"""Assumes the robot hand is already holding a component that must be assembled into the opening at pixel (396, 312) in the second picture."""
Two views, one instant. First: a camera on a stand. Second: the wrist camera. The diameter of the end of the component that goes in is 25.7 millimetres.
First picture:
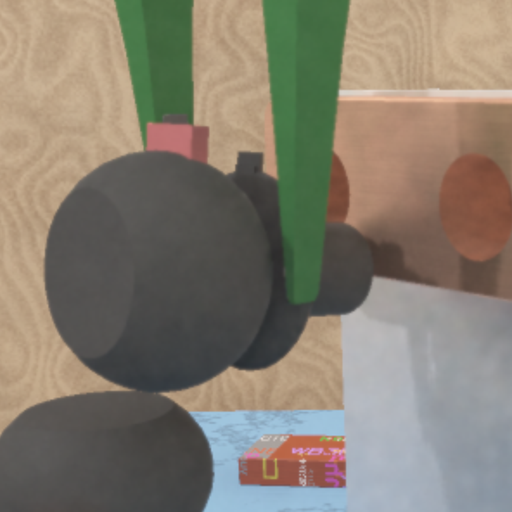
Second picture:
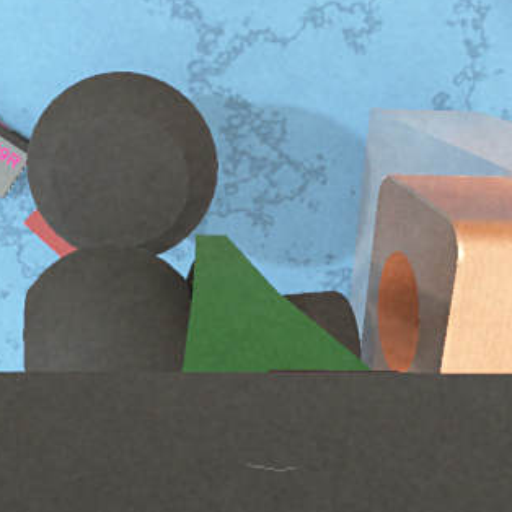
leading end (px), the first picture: (343, 268)
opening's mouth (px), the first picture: (320, 191)
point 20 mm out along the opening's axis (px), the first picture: (261, 195)
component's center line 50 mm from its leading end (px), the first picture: (187, 271)
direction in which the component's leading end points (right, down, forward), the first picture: [0.64, -0.03, 0.77]
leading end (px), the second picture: (343, 340)
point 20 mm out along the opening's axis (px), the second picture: (306, 311)
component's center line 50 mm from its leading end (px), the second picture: (145, 359)
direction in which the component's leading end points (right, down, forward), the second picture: [0.98, -0.07, 0.16]
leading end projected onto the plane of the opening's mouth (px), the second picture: (363, 340)
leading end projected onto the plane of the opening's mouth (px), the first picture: (358, 266)
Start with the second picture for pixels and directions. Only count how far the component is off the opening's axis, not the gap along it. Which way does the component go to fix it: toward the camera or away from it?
Toward the camera, 25 mm.
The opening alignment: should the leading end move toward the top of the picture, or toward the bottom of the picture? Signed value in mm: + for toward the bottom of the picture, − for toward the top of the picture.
-7
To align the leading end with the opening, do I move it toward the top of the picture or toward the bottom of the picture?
up
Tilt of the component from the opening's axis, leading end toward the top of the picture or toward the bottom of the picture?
up
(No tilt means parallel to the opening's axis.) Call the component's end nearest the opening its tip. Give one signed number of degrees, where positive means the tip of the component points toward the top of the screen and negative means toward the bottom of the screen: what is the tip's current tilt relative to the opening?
6
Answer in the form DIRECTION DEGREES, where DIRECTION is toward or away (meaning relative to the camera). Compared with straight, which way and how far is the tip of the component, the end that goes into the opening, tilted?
away 4
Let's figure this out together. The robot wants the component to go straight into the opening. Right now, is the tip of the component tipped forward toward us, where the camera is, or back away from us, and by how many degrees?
Back away from us, 4 degrees.
